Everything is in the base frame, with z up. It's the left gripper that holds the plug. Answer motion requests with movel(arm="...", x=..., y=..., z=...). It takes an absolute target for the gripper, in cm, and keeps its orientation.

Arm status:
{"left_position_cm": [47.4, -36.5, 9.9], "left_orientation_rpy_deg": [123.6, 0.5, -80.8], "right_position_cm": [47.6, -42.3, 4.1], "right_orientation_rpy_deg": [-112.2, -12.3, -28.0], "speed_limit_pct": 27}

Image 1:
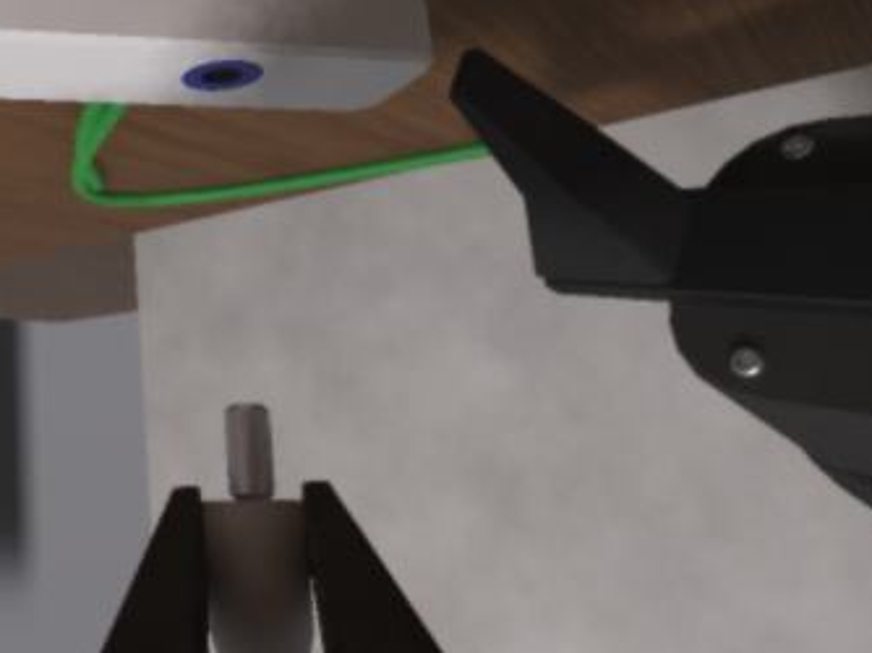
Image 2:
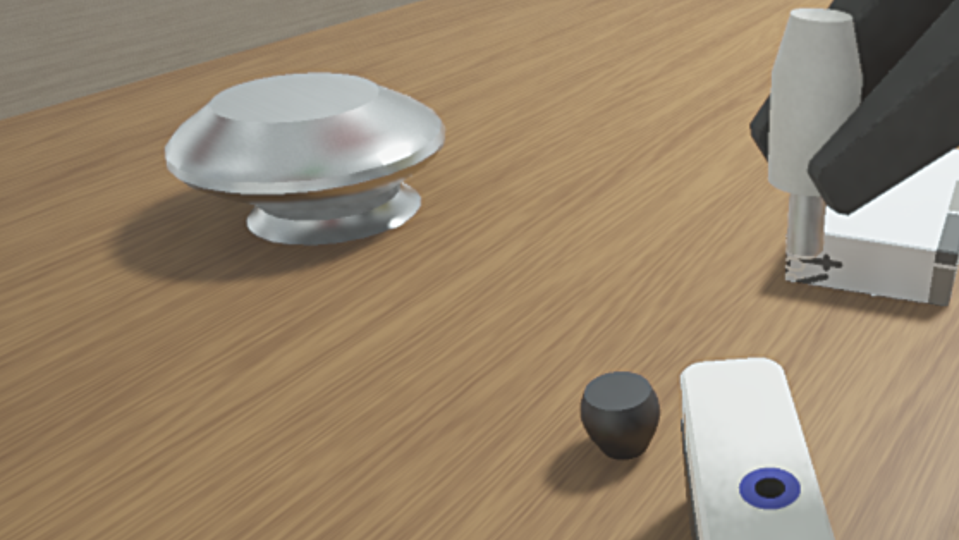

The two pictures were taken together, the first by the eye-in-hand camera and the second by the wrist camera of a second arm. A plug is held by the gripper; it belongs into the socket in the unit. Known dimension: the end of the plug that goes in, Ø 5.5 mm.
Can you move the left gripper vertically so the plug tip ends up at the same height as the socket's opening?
movel(arm="left", x=47.4, y=-36.5, z=5.4)
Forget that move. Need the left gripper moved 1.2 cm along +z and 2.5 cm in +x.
movel(arm="left", x=49.9, y=-36.5, z=11.1)
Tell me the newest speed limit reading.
27%
